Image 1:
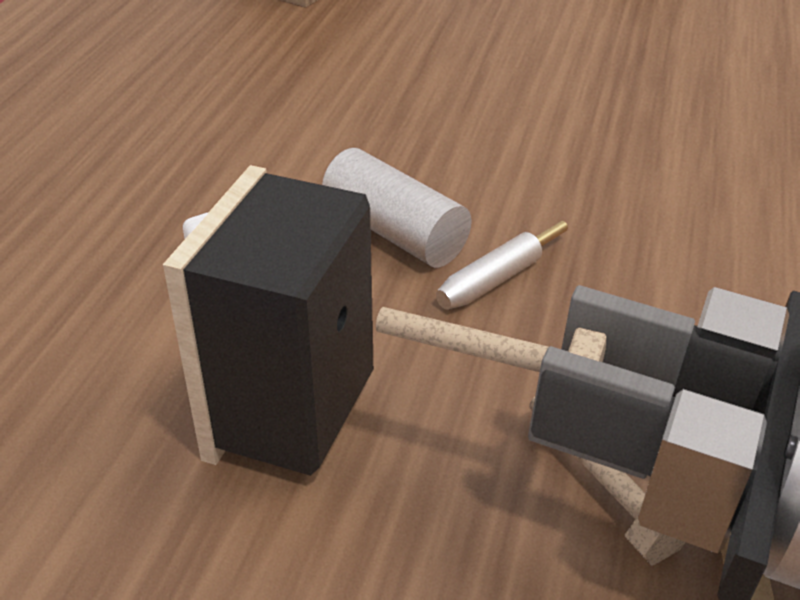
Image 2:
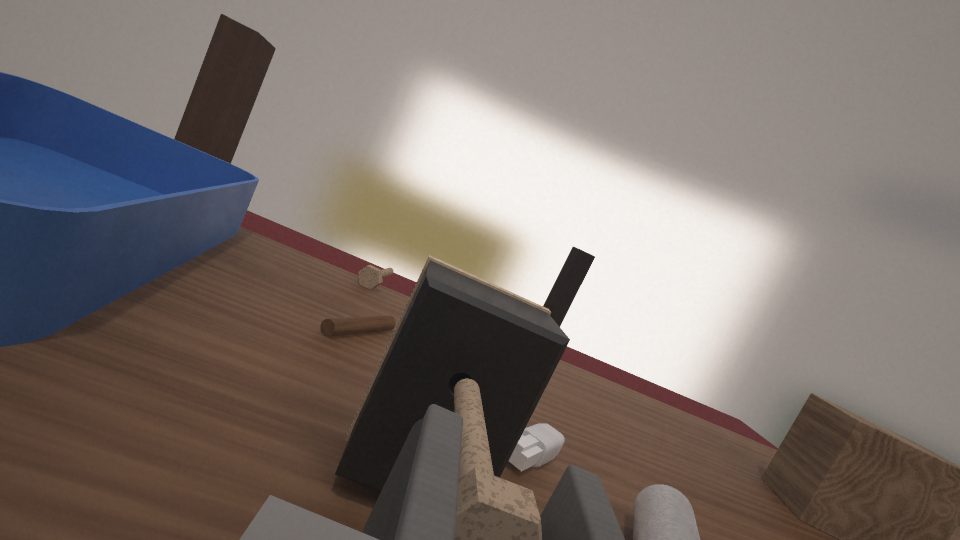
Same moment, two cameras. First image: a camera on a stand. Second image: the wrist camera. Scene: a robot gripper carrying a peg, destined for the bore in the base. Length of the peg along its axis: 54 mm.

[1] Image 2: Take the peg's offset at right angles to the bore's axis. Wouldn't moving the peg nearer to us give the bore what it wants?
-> No
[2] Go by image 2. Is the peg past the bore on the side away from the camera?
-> No
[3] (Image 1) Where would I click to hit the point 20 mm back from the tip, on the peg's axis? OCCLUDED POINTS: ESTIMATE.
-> [457, 338]
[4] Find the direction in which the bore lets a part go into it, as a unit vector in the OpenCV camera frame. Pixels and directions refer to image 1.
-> [-0.94, -0.22, 0.26]
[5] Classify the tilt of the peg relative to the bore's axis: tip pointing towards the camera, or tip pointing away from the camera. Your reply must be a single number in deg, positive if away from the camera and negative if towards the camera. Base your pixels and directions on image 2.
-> 0
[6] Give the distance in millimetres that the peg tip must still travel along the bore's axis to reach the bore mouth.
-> 10.5 mm
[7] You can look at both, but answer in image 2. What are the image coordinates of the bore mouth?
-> [460, 385]
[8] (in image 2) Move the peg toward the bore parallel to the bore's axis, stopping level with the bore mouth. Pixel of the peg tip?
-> [465, 374]
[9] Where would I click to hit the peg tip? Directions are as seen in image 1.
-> [380, 319]
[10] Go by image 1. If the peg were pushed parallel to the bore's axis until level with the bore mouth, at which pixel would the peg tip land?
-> [341, 309]
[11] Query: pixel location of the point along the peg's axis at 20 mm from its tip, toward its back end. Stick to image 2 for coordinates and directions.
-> [470, 431]
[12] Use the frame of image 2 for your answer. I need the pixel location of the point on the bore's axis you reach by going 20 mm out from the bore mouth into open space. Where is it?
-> [463, 420]
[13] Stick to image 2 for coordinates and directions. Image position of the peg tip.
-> [466, 390]
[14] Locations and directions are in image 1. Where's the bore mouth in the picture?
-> [342, 318]
